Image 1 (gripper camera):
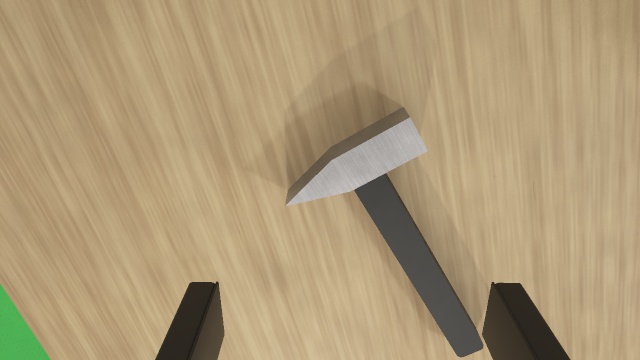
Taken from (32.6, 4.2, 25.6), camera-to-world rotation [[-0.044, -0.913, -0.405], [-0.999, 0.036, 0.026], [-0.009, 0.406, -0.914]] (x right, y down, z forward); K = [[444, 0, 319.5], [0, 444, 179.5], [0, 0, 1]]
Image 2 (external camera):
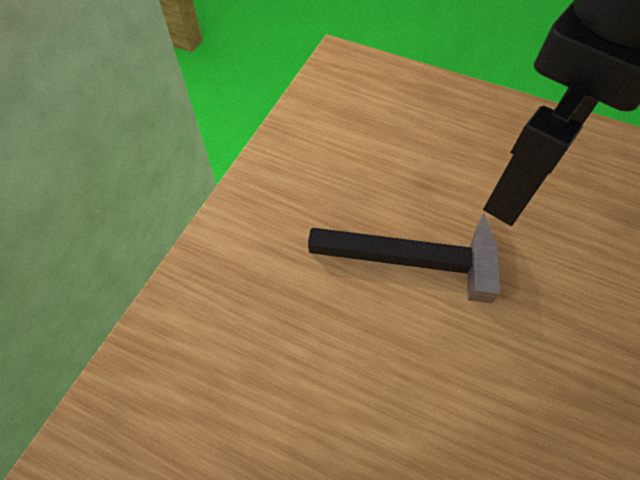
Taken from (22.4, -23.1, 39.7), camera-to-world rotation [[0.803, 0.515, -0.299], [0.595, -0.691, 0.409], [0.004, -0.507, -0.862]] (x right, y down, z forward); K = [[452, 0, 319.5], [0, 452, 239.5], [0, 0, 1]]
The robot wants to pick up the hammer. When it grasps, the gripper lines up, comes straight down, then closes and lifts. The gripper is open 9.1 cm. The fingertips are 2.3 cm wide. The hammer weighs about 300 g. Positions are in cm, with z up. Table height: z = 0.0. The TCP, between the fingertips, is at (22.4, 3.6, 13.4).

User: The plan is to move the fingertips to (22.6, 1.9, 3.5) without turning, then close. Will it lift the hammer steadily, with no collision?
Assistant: No.
